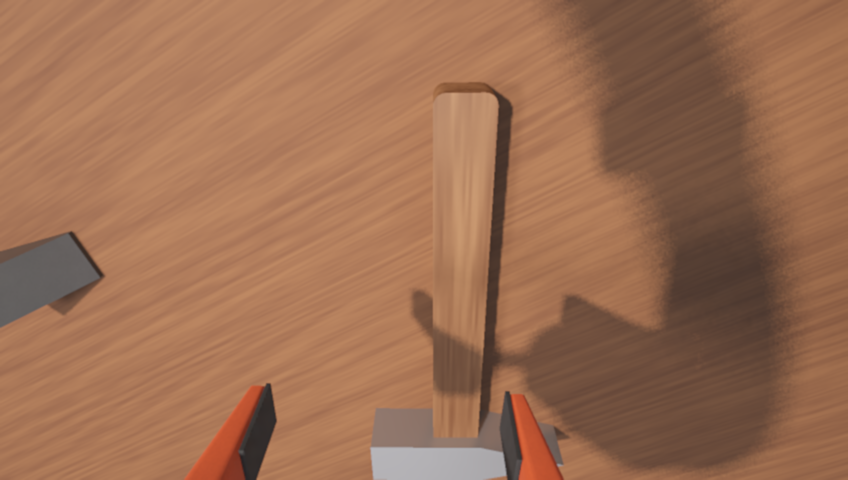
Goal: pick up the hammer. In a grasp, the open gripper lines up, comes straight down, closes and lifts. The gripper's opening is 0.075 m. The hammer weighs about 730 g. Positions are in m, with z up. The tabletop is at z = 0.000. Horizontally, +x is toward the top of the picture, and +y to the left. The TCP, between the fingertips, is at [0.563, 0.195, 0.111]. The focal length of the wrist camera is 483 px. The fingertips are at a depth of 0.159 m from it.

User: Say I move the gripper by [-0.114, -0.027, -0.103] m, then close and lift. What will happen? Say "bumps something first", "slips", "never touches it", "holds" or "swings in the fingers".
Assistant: holds

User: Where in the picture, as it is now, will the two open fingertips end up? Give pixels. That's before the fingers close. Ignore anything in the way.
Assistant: [390, 405] and [509, 409]

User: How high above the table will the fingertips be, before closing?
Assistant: 0.008 m
